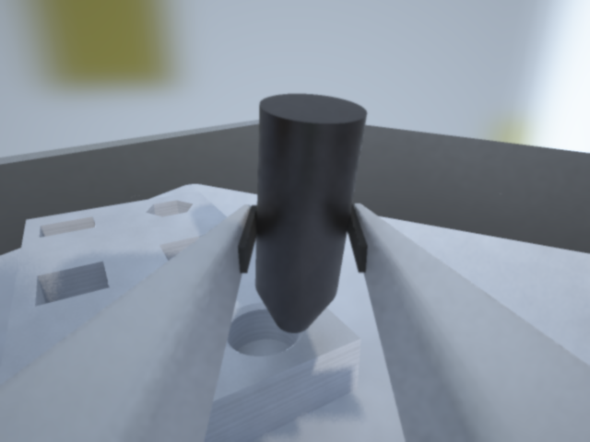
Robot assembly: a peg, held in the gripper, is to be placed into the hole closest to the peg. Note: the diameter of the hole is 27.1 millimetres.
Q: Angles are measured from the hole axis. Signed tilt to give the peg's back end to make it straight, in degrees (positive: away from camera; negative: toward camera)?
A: +9°
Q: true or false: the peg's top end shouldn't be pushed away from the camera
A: false
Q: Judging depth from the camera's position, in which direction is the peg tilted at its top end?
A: Toward the camera's position
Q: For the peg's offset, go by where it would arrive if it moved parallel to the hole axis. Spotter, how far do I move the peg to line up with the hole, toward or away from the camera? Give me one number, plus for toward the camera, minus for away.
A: -8.0 mm
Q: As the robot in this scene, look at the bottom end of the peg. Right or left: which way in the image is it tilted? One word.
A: left
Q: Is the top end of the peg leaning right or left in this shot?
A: Right.
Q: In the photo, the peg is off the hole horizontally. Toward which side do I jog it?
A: The left side
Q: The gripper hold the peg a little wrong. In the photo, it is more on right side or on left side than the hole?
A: Right side
